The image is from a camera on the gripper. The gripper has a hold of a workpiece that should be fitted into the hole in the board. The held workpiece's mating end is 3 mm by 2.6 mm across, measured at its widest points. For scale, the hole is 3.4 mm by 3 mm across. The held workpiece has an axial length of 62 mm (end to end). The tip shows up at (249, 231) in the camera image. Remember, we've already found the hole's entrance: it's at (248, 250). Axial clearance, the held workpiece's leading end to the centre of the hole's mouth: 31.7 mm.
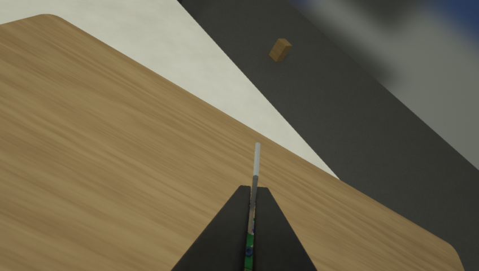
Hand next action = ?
Twist the workpiece 10.6° clockwise, as seen from its back end. Then push it straight in.

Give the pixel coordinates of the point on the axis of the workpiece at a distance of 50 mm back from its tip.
(254, 187)

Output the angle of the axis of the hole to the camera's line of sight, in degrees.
21.1°

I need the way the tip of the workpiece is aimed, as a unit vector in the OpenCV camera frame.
[-0.03, 0.73, 0.68]

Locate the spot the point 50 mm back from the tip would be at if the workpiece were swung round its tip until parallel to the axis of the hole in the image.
(252, 186)

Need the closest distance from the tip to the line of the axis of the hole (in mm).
0.5 mm
